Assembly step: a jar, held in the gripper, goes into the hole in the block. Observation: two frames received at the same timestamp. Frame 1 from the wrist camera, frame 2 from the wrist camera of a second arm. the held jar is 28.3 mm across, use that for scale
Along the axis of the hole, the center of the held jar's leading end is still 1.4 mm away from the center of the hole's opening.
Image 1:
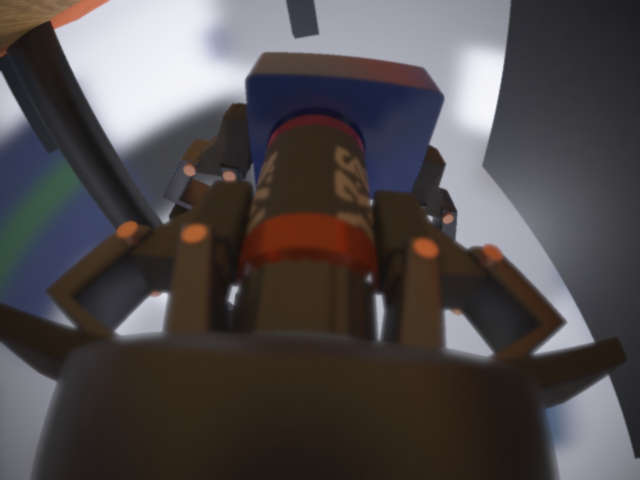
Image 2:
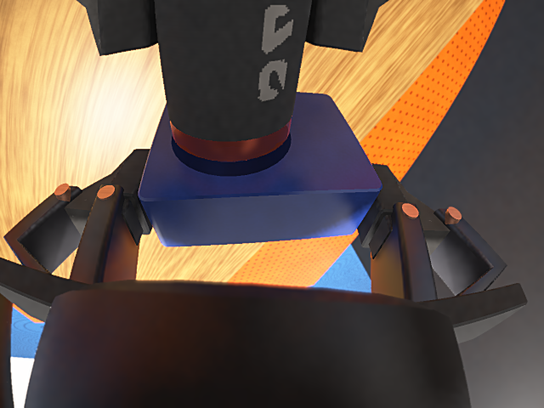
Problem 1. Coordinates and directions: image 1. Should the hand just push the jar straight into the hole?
Yes. It's lined up and straight, so guide it straight in.

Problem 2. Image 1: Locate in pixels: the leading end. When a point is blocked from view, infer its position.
(315, 152)

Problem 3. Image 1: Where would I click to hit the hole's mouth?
(316, 150)

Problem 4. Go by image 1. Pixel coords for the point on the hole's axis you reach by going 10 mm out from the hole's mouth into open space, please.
(314, 171)

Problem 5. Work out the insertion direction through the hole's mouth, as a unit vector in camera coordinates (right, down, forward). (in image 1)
[0.02, -0.80, 0.60]

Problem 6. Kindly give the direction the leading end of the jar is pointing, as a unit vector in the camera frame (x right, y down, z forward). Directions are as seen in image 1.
[0.03, -0.80, 0.60]

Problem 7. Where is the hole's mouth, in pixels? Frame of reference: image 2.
(231, 133)

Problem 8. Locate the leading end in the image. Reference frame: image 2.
(230, 128)

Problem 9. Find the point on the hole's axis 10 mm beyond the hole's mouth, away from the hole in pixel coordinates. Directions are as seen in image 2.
(231, 98)

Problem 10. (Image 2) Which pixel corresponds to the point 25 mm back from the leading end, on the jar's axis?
(232, 26)

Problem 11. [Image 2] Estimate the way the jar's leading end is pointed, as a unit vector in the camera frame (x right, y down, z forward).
[-0.09, 0.62, 0.78]

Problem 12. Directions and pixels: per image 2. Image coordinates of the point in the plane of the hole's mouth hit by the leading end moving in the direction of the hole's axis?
(230, 133)

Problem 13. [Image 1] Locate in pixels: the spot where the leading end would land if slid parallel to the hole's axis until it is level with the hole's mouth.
(315, 150)
